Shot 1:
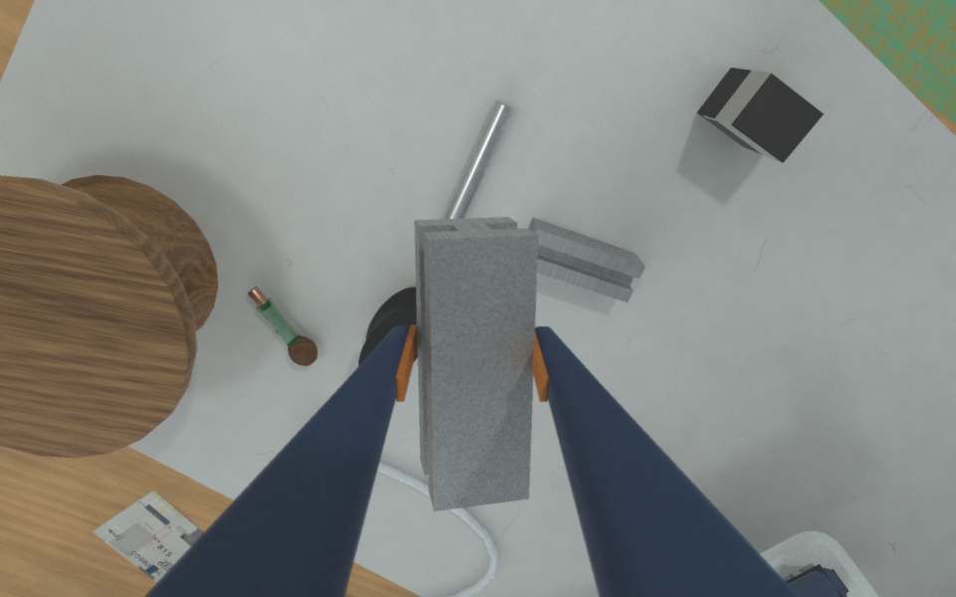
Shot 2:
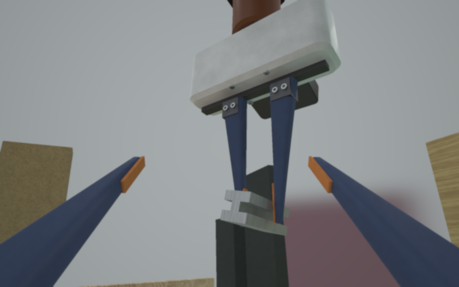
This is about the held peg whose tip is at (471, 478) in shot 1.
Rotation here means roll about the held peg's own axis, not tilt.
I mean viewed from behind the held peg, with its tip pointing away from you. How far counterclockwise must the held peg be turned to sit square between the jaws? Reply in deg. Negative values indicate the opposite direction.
-12

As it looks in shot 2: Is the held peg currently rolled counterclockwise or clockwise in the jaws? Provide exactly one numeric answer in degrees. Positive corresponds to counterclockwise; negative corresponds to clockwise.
-12

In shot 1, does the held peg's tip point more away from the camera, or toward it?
Away
